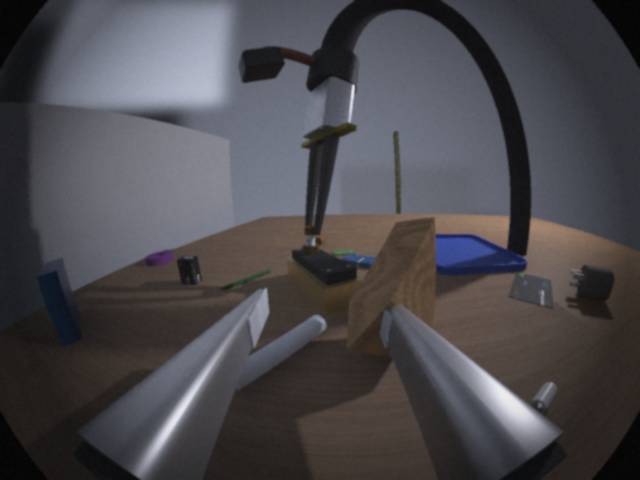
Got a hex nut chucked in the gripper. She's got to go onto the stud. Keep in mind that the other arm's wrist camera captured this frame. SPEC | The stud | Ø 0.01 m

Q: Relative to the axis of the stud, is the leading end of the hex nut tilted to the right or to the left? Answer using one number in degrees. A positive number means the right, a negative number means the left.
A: -2
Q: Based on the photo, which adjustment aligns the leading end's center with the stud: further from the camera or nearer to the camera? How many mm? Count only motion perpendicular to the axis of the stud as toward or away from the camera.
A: Unclear from this view: somewhere between 11.0 mm nearer and 11.0 mm further. I'd look again from closer, or from another side.
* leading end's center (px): (312, 234)
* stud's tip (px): (310, 237)
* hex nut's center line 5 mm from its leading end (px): (312, 229)
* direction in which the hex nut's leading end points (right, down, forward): [0.02, 0.98, 0.20]
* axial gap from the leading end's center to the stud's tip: 2.8 mm
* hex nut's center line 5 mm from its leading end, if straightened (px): (312, 229)
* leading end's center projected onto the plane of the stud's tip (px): (312, 236)
